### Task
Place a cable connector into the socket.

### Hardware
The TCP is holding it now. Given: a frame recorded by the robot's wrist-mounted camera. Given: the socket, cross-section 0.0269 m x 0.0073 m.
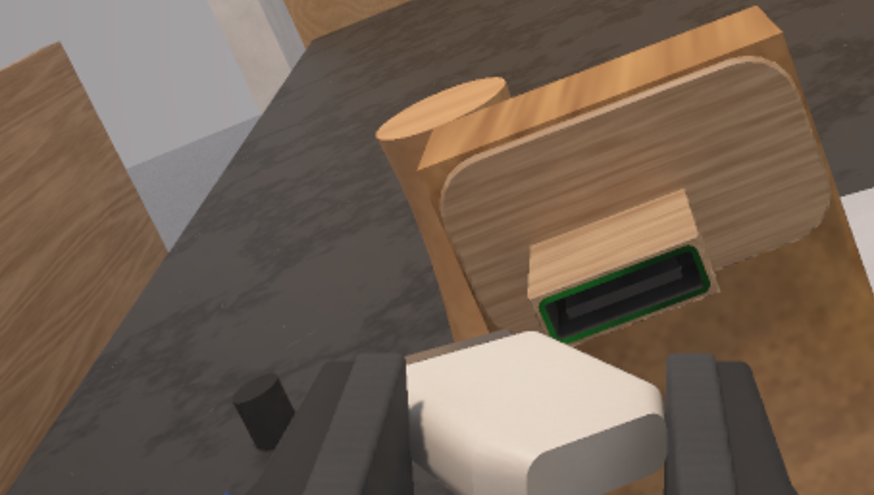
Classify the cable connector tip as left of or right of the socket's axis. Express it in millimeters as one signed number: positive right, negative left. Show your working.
Leading end at [437, 366], socket at [624, 295]
Gap along the axis ≈ 7.6 mm
Pushed straight in, it lands at [442, 343]
Its miss has a component of 179.3 px left
Scale that way ≈ 5.83 px/mm
Offset = 179.3 / 5.83 = 30.8 mm
=> -30.8
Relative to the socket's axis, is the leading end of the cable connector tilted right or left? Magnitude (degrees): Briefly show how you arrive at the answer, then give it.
Leading end at [437, 366]
30 mm back along its center line: [532, 423]
If it were straight, that would be at [412, 480]
The difference has a component of 115.0 px right
At about 7.2 px/mm, that's 115.0 / 7.2 = 16.0 mm
Its rear end leans asin(16.0 / 30) = 32° that way, so its leading end points left
=> left, 32°
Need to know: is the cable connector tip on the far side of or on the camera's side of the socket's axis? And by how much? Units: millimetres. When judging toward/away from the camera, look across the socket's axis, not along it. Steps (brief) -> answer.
Leading end at [437, 366], socket at [624, 295]
Gap along the axis ≈ 7.6 mm
Pushed straight in, it lands at [442, 343]
Its miss has a component of 54.2 px away from the camera
Scale that way ≈ 5.35 px/mm
Offset = 54.2 / 5.35 = 10.1 mm
=> far side, 10.1 mm
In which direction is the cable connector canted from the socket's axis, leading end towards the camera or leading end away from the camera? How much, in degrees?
away, 14°
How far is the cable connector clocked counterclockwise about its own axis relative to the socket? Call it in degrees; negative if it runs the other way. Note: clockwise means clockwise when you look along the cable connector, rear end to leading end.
-21
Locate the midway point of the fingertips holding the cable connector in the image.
[537, 431]
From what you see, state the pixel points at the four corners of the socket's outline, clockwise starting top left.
[543, 304], [690, 249], [704, 286], [559, 340]
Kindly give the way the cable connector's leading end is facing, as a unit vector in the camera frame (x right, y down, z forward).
[-0.58, -0.01, 0.81]
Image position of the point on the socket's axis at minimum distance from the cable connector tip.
[627, 316]
